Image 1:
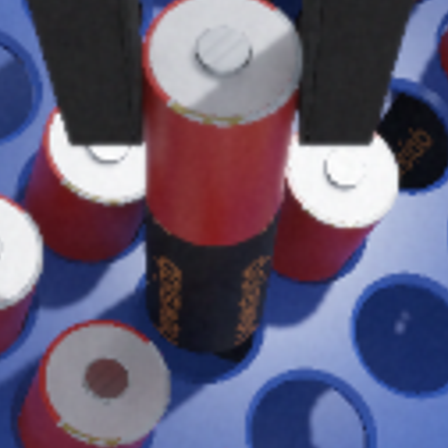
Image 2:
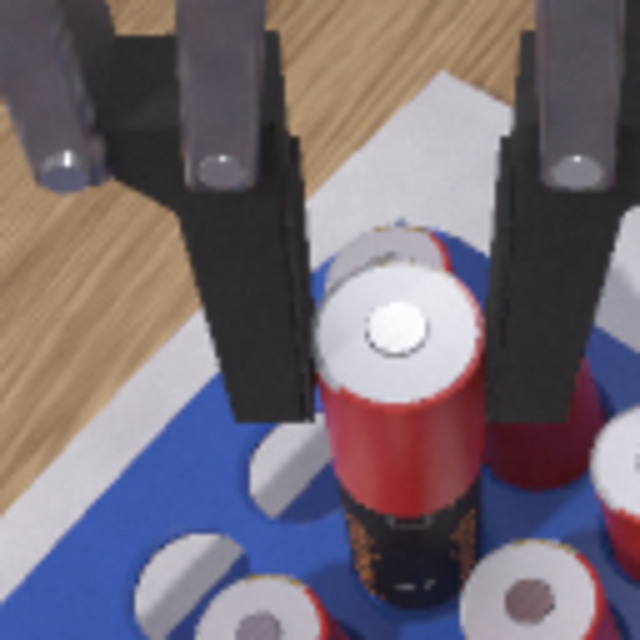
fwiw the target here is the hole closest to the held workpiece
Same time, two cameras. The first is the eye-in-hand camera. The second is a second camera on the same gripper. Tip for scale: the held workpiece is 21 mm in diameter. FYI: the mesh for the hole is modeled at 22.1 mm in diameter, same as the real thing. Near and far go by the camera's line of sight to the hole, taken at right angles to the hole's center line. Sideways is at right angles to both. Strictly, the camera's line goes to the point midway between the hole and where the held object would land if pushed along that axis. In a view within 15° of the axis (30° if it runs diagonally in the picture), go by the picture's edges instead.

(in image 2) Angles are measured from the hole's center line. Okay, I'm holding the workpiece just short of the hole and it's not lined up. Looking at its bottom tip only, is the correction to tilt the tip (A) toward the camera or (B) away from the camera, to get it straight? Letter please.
A
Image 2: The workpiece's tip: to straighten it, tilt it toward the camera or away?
Toward, by 9°.
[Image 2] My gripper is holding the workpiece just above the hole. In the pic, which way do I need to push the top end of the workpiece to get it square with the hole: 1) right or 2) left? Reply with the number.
2
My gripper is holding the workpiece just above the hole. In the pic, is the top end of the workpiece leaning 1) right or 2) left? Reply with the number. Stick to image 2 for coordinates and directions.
1
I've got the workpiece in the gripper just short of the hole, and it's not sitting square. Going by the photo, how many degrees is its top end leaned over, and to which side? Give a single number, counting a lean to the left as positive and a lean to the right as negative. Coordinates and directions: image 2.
-9°
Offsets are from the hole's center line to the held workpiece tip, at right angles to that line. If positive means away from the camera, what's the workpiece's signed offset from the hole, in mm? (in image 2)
-1.2 mm
